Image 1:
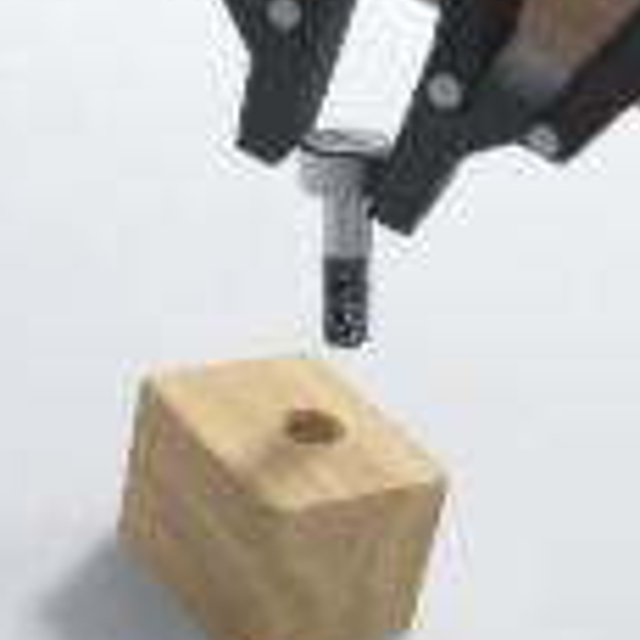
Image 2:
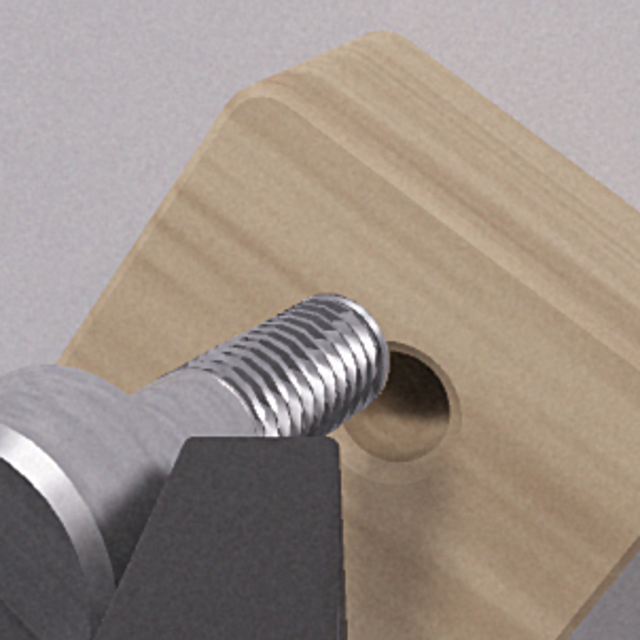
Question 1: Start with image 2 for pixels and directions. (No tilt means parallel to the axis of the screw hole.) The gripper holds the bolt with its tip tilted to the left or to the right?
The tip is tilted to the right.

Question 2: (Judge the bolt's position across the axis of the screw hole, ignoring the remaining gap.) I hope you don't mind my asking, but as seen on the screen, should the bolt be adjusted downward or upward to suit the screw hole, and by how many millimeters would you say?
Downward, 8.7 mm
